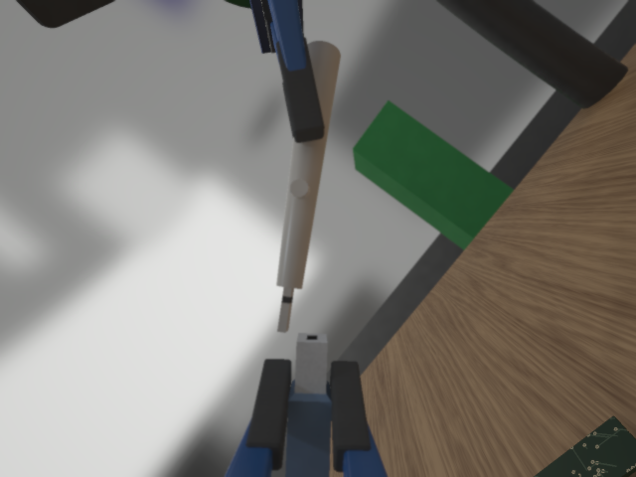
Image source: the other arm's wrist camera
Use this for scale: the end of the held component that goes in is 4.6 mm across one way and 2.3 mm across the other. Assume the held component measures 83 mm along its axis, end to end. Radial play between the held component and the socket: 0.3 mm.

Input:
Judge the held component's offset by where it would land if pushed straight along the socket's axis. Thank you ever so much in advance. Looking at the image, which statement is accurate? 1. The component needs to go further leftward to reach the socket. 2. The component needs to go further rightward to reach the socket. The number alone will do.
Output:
2

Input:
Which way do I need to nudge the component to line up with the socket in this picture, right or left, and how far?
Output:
Right, 8 mm

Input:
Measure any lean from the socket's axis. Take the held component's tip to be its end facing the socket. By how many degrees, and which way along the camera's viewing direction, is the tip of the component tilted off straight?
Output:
3° toward the camera

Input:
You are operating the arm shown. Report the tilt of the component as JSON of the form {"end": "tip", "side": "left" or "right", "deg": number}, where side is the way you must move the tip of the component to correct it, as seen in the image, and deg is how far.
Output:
{"end": "tip", "side": "right", "deg": 6}

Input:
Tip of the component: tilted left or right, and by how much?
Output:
Left by 6°

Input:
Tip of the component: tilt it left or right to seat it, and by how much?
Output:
Right by 6°
